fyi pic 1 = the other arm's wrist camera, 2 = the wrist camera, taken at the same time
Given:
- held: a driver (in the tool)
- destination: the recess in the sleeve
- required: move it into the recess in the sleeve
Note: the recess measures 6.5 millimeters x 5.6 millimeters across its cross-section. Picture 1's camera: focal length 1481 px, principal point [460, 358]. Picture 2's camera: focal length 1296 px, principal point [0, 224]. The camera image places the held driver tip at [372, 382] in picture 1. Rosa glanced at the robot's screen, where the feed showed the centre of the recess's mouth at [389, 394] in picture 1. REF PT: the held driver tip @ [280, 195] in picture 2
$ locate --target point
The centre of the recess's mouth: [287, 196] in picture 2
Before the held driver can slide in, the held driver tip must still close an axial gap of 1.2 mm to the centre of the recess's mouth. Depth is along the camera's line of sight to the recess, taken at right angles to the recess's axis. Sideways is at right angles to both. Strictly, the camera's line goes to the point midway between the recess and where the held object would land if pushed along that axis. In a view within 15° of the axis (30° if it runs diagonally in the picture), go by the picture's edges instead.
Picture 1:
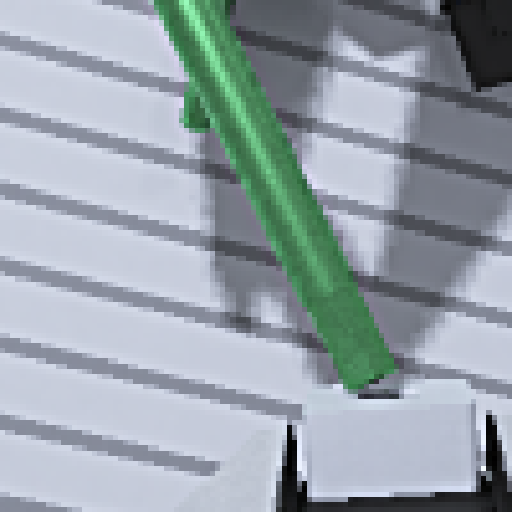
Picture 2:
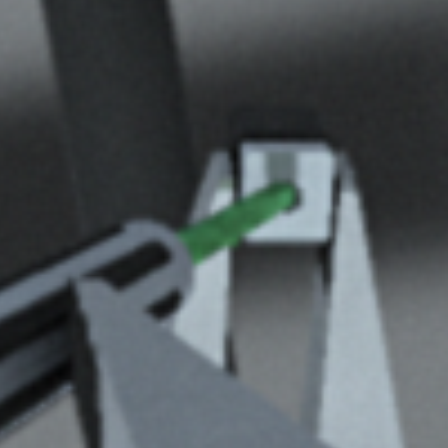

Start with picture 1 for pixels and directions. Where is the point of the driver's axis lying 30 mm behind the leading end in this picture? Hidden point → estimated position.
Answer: [241, 114]

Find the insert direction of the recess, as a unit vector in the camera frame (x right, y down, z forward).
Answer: [0.05, 0.99, 0.13]

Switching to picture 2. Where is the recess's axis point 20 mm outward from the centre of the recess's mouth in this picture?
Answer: [300, 227]

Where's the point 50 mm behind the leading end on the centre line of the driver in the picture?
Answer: [189, 248]

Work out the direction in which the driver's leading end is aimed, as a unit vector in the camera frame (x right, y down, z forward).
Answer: [0.48, -0.19, 0.86]

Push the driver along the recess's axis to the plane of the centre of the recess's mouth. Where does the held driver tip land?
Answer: [279, 193]

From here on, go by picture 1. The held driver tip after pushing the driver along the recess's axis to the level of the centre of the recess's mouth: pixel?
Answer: [373, 394]

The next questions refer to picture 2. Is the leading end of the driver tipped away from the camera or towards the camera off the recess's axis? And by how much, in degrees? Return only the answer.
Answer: Away, 14 deg

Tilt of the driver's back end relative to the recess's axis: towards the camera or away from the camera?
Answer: Towards

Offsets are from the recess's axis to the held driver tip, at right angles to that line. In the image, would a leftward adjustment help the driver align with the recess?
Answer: No

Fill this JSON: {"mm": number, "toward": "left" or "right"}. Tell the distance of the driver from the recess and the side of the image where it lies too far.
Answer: {"mm": 1, "toward": "left"}

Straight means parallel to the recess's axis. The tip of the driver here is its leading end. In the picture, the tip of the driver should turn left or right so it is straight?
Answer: left

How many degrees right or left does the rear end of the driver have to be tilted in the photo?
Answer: 19° right.

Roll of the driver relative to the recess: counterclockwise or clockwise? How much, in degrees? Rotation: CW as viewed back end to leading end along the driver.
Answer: Can't tell exactly from this view: somewhere between 12 deg clockwise and 23 deg counterclockwise. A closer look or another angle would help.

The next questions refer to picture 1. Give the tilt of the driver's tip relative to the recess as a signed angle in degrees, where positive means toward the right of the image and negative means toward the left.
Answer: +23°
